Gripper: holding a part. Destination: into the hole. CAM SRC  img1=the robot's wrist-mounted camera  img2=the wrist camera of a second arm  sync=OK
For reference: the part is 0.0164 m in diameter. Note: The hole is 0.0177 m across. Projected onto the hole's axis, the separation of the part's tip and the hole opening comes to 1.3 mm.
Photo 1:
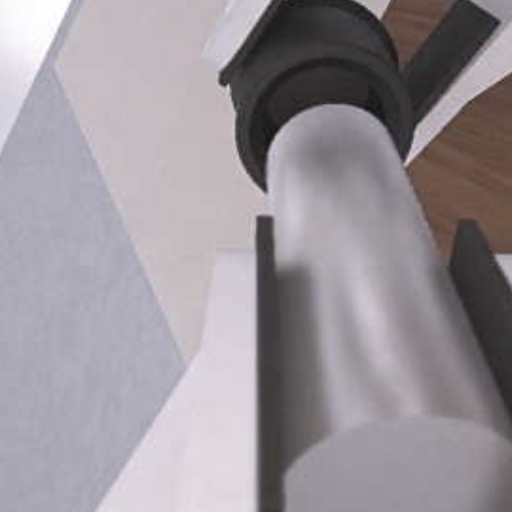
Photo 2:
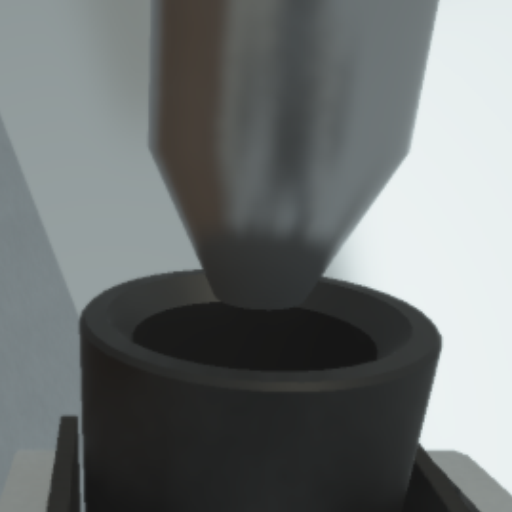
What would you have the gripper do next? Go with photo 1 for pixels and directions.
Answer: It's lined up and straight, so push it straight in.
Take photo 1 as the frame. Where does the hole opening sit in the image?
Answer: (324, 133)
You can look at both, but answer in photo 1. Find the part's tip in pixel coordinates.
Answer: (324, 136)
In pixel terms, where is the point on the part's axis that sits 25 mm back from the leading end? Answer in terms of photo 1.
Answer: (343, 226)
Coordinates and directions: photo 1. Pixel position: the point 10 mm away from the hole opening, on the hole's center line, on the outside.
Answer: (331, 163)
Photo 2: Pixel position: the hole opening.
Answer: (254, 313)
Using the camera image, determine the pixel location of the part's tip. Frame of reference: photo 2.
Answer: (259, 295)
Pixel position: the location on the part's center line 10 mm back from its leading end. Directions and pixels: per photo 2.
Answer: (274, 142)
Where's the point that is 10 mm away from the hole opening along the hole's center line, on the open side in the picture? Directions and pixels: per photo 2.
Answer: (269, 164)
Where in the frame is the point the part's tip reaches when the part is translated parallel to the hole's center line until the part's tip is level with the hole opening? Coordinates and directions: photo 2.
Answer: (257, 313)
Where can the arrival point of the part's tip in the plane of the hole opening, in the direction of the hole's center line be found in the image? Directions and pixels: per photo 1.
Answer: (323, 132)
